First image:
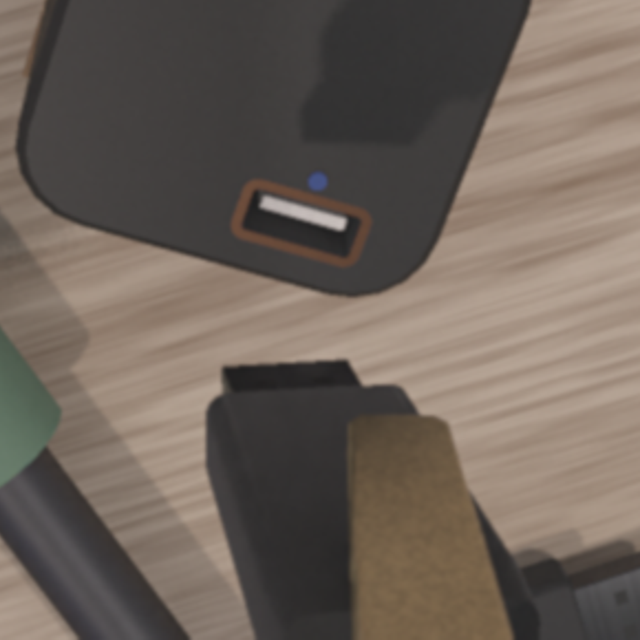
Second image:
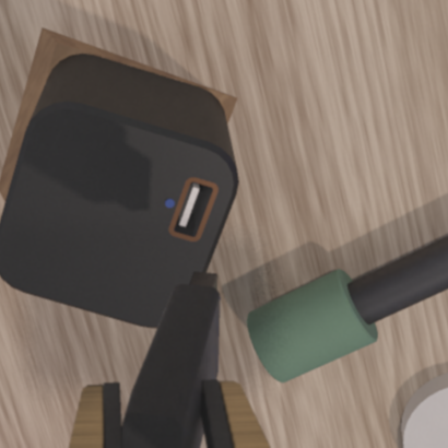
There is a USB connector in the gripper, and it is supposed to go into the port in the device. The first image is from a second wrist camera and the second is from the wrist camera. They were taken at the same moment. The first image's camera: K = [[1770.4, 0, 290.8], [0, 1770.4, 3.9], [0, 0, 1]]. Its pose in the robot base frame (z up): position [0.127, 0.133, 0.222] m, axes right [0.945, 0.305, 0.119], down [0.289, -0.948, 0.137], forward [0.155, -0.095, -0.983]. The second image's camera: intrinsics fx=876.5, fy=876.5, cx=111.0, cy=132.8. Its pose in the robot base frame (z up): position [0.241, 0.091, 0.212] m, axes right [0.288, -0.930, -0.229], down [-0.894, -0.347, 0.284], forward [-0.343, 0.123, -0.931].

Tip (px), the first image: (285,384)
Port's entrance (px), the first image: (301,223)
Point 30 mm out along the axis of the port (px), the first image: (322,360)
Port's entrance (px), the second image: (193,209)
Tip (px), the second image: (205,301)
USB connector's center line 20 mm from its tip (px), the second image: (188,353)
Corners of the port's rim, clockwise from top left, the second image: (191,181), (214,187), (195,237), (172,231)
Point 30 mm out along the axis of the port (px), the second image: (199,277)
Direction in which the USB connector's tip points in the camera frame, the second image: [0.23, -0.24, 0.94]
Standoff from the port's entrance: 3.25 cm
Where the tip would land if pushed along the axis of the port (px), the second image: (197,224)
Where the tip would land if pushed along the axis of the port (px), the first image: (268,232)

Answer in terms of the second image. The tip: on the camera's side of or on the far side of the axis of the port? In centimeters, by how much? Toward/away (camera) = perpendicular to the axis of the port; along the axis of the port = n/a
0.37 cm to the far side

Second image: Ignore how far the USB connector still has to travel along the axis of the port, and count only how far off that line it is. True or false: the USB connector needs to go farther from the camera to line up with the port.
False

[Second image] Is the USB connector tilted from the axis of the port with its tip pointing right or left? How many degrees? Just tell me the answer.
9.9 degrees right

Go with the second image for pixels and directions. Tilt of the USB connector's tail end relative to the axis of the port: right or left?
Left

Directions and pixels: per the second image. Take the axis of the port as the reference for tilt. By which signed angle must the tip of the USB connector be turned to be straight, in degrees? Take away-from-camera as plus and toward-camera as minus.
-6.8°

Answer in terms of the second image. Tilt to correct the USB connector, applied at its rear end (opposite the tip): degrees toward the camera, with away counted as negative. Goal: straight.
-6.8°

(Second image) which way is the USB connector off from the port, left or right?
right

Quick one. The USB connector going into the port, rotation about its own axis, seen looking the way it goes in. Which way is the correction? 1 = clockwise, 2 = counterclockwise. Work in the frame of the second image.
1

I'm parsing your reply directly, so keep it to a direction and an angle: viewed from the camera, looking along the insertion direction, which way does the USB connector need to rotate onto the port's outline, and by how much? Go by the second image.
clockwise 17.8°

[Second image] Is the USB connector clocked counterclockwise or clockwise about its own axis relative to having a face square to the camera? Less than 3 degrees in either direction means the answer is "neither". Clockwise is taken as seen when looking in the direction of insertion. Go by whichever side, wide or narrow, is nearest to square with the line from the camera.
Counterclockwise

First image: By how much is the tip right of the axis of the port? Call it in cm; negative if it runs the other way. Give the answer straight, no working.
-0.37
